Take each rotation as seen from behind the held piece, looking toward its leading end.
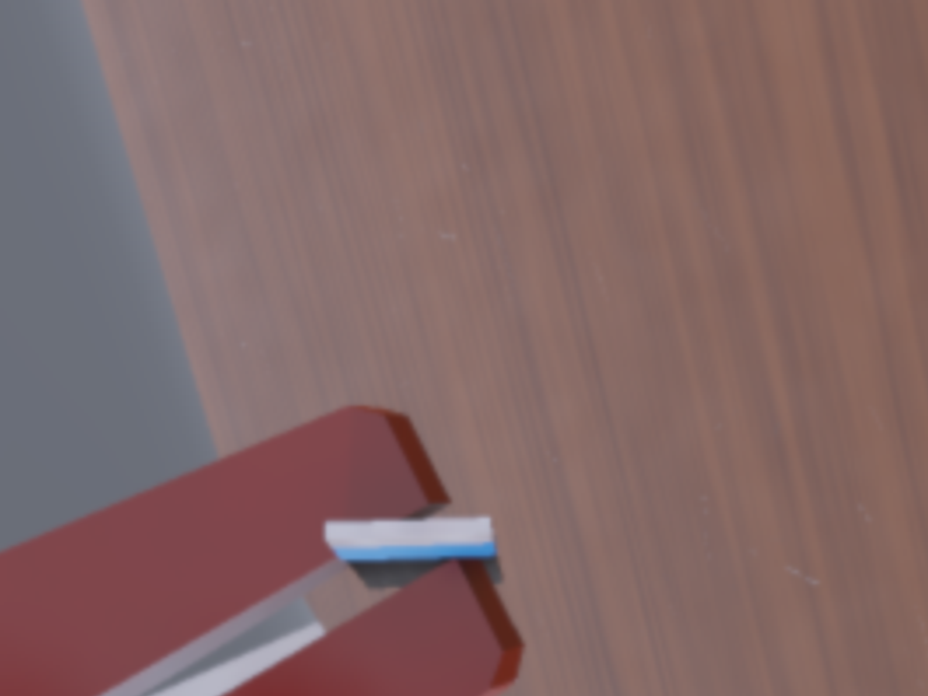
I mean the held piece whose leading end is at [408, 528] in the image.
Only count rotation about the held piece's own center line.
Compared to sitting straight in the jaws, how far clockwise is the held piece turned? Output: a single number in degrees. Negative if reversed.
-26.7
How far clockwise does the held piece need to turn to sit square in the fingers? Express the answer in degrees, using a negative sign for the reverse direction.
+26.7
